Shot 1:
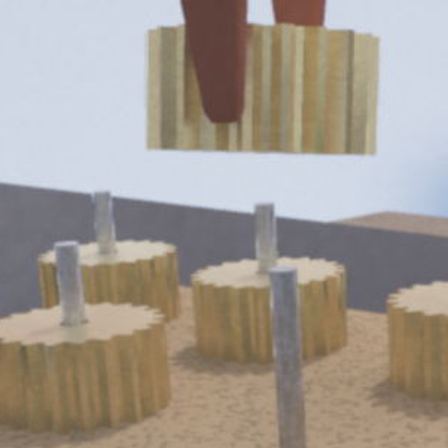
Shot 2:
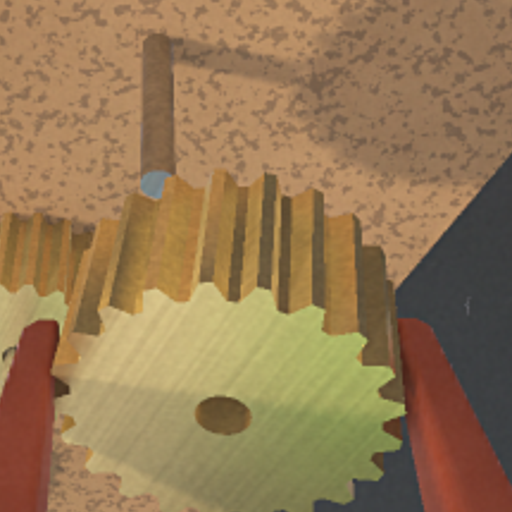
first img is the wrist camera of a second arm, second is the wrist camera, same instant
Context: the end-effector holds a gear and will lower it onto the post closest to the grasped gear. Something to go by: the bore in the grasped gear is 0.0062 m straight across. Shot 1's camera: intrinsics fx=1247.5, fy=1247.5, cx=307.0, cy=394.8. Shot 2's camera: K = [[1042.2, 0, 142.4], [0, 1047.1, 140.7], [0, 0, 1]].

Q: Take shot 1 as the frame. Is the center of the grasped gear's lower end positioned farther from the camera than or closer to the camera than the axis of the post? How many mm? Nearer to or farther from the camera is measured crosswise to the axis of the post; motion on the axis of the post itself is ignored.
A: Closer, 9 mm
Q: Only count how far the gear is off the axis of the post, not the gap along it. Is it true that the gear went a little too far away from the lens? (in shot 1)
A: No
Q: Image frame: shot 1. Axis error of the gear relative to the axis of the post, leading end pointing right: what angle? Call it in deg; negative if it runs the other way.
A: -4
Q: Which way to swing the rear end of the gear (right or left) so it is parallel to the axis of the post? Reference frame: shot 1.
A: Left
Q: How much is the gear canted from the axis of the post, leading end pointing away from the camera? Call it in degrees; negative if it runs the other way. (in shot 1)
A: -6
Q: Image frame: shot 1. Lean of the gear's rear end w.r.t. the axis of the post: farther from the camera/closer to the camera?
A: Farther
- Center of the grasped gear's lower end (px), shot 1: (261, 152)
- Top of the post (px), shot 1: (283, 269)
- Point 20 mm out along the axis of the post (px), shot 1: (276, 155)
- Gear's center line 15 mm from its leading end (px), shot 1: (262, 59)
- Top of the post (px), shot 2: (158, 184)
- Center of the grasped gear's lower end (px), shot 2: (233, 295)
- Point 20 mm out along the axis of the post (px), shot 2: (158, 288)
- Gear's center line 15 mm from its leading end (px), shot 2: (225, 389)
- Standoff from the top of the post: 21 mm
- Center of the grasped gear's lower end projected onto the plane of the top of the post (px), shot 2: (224, 183)
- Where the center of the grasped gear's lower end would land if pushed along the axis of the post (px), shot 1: (268, 279)
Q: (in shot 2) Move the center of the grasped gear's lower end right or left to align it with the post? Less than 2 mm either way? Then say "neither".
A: Left
